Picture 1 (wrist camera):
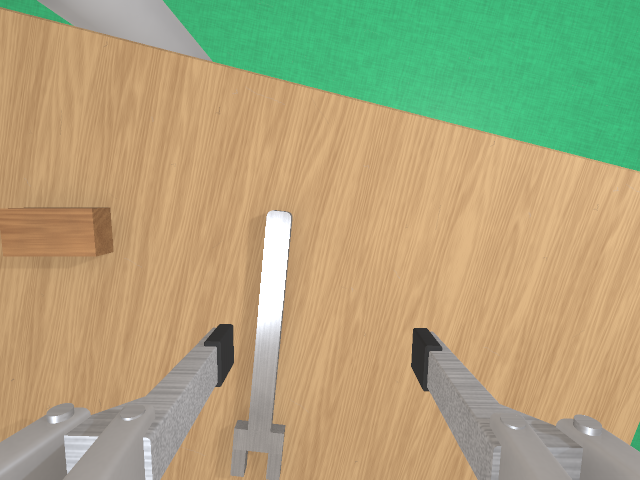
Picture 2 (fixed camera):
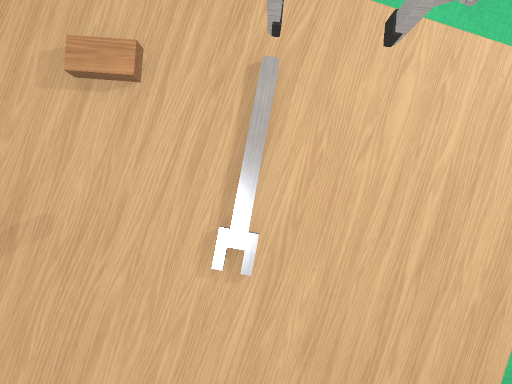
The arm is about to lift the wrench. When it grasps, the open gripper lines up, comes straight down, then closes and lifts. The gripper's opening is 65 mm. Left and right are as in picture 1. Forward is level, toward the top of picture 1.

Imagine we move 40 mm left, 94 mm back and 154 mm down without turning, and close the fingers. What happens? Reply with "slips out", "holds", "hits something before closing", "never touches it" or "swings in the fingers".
holds

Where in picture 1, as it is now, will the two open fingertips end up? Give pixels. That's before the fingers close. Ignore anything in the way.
(239, 371) and (315, 373)

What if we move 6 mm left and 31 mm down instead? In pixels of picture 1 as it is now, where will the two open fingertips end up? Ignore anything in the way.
(238, 315) and (381, 317)

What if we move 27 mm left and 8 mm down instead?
(172, 334) and (337, 338)

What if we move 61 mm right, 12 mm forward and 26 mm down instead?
(387, 293) and (537, 295)

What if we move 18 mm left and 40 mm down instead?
(220, 308) and (354, 310)

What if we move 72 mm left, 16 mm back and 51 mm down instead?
(123, 331) and (247, 334)

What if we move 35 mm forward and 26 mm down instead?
(247, 241) and (399, 244)
